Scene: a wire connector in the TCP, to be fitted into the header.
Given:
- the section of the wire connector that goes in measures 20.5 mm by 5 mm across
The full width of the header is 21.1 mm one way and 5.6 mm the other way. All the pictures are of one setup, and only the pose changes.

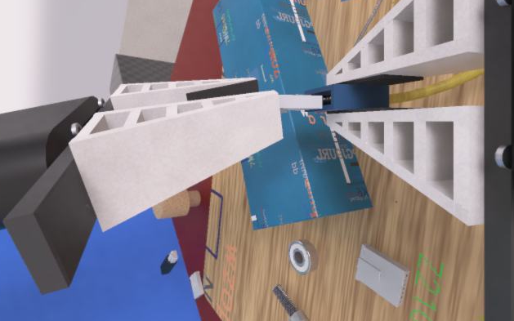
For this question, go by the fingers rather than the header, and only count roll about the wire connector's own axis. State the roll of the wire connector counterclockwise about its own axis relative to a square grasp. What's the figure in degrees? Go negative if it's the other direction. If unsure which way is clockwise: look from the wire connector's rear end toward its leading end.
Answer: +18

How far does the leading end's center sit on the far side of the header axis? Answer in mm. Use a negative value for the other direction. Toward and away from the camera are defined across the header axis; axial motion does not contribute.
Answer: +2

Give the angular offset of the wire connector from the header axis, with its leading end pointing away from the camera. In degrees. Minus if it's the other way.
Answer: 0

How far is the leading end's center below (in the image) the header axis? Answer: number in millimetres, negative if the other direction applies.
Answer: +2
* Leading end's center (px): [310, 103]
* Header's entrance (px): [317, 99]

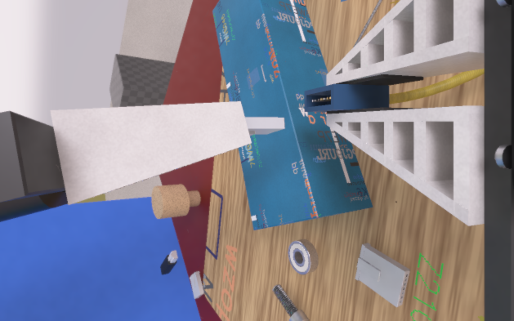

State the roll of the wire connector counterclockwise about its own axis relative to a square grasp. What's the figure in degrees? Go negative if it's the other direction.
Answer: 0

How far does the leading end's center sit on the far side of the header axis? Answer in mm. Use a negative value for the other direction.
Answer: +20

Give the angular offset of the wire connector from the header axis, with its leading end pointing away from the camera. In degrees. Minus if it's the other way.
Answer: +4

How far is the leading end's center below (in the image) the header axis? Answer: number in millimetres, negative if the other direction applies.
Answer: +12
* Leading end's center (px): [275, 126]
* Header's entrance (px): [317, 99]

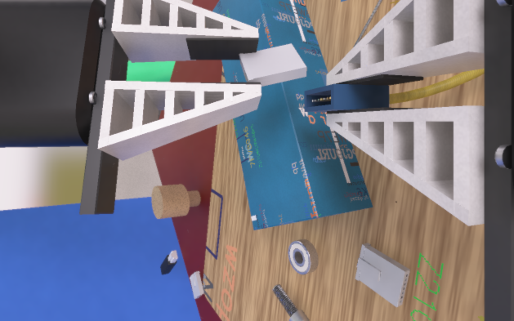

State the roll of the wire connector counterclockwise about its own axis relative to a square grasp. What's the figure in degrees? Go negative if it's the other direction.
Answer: +29

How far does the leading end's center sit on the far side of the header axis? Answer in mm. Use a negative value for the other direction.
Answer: +14

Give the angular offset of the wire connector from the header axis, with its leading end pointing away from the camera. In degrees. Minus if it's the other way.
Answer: -8

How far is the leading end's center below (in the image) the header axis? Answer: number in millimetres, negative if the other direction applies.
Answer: -17
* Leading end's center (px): [298, 59]
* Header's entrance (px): [317, 99]
